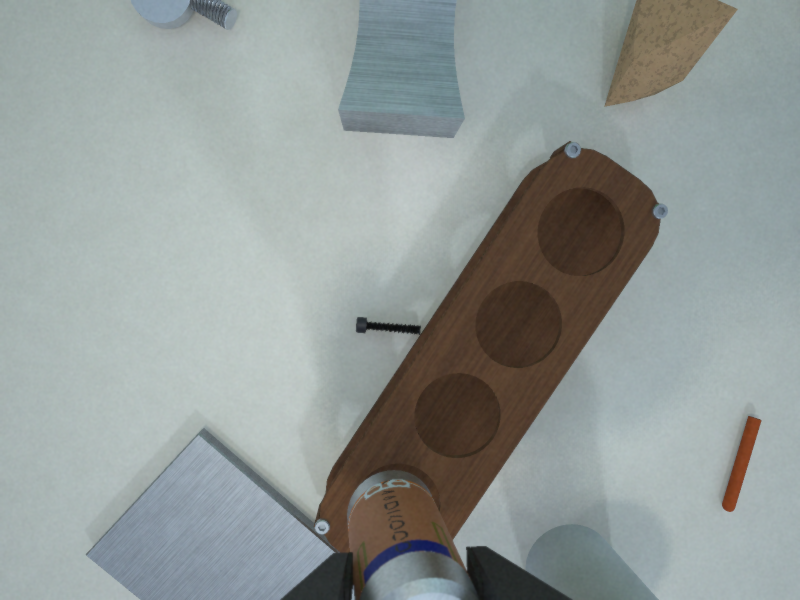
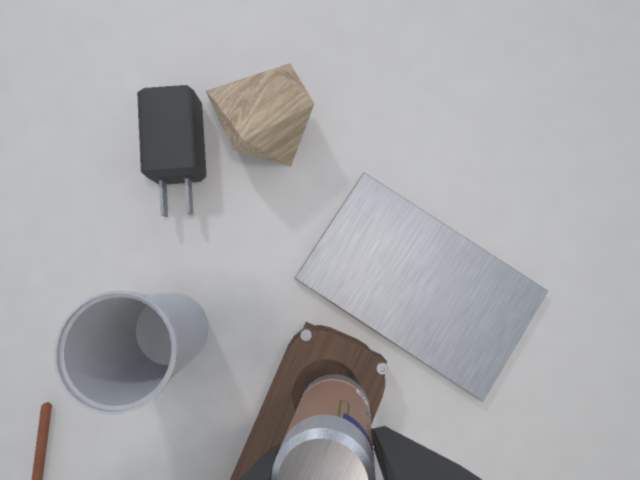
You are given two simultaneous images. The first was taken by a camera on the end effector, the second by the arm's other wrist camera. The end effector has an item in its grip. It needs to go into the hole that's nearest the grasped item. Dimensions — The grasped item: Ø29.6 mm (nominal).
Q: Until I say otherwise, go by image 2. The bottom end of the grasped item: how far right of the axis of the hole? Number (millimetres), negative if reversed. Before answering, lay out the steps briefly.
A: Leading end at [334, 408], hole at [326, 394]
Gap along the axis ≈ 9.7 mm
Pushed straight in, it lands at [333, 400]
Its miss has a component of 6.4 px right
Scale that way ≈ 2.2 px/mm
Offset = 6.4 / 2.2 = 2.9 mm
So: 2.9

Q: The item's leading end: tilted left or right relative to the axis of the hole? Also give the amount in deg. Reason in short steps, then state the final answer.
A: Leading end at [334, 408]
50 mm back along its center line: [325, 466]
If it were straight, that would be at [344, 464]
The difference has a component of 19.3 px left
At about 3.31 px/mm, that's 19.3 / 3.31 = 5.8 mm
Its tail end leans asin(5.8 / 50) = 7° that way, so its leading end points right
So: right, 7°

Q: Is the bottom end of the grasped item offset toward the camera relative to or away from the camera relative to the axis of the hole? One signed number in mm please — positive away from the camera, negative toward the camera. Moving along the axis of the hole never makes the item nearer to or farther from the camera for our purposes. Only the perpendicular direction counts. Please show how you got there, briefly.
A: Image 2: leading end at [334, 408], hole at [326, 394]
Image 1: leading end at [390, 509], hole at [397, 505]
Let g be the gap along the axis, d the offset away from image 2's camera, and s the offset to the right in image 2
s ≈ 2.9 mm
In image 2 it looks 6.0 mm out along the axis: 0.29 g + 0.96 d - 0.03 s = 6.0
In image 1 it looks 1.2 mm out along the axis: 0.46 g - 0.89 d - 0.08 s = 1.2
Solving: g = 9.7 mm, d = 3.4 mm
So: 3.4

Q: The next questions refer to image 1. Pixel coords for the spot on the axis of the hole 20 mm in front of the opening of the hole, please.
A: [399, 536]

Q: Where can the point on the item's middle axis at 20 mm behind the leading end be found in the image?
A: [399, 543]

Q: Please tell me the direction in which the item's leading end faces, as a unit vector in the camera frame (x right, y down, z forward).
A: [-0.16, -0.08, 0.98]

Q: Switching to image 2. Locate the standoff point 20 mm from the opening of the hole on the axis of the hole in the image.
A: [328, 409]

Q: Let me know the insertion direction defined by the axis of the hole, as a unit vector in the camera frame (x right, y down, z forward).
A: [-0.02, 0.09, 1.00]

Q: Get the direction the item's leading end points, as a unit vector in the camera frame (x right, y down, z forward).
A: [0.09, 0.07, 0.99]

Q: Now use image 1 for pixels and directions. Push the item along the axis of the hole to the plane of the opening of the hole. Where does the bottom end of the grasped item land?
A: [389, 496]
